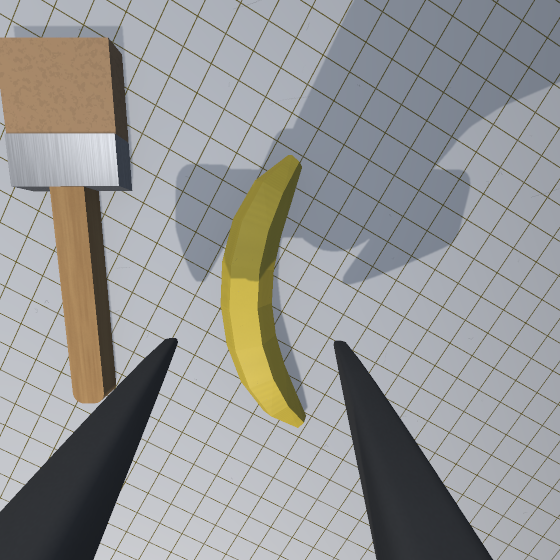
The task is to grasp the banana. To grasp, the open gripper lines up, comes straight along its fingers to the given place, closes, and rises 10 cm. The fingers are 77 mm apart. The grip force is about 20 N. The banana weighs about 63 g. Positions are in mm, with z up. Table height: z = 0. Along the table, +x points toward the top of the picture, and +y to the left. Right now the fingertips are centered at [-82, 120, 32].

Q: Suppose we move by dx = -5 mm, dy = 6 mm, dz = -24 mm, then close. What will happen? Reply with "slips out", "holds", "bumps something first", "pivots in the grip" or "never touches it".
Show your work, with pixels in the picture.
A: Open fingertips: [183, 333] and [315, 335]
Their height above the table: 8 mm
Way in: clear.
The fingers overlap it by 19 mm from their tips.
Width at the pads: 29 mm
Once gripped, the pads press on it about 10° from head-on.
Weight: about 63 g
Center of mass: [258, 302]
The pads can hold that.
Answer: holds
